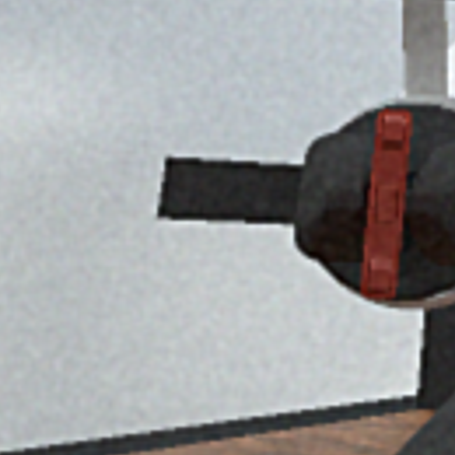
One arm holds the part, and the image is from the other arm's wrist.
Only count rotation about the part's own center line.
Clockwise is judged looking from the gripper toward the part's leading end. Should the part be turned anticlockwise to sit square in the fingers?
Yes

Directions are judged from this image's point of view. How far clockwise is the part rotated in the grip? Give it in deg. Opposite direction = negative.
-2
